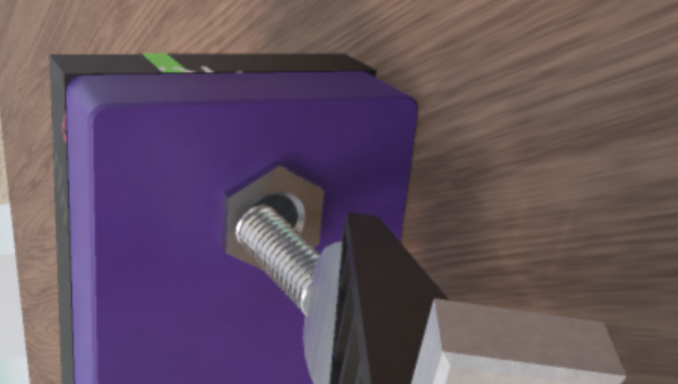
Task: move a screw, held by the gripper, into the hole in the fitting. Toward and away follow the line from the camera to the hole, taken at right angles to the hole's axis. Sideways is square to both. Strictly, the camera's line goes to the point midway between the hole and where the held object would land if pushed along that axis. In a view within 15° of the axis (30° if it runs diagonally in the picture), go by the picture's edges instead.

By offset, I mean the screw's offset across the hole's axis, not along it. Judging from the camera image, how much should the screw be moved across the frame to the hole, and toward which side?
3.3 mm toward the right
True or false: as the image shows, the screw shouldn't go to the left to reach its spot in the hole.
True
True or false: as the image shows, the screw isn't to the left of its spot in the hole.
False
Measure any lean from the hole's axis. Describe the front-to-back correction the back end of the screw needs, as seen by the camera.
Leaning toward the camera
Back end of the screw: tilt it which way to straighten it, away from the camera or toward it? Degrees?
Toward the camera, 12°
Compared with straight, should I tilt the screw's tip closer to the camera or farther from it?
Farther from the camera.
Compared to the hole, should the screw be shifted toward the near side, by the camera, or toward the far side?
Toward the far side, 2.9 mm.
